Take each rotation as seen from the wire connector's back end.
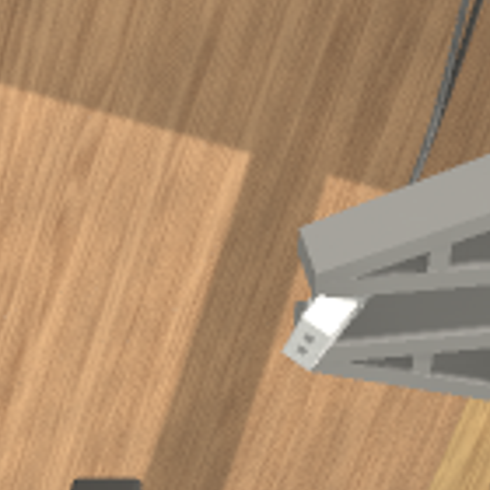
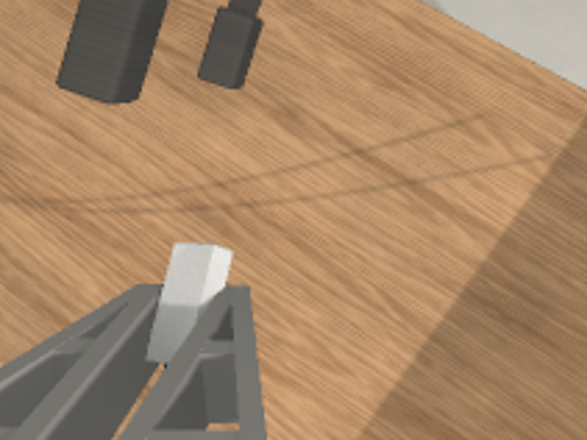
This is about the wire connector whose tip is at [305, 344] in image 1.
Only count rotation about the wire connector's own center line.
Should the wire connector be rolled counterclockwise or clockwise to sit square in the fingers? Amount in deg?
Clockwise, 20°
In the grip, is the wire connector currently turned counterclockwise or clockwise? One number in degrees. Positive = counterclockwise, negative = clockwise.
20
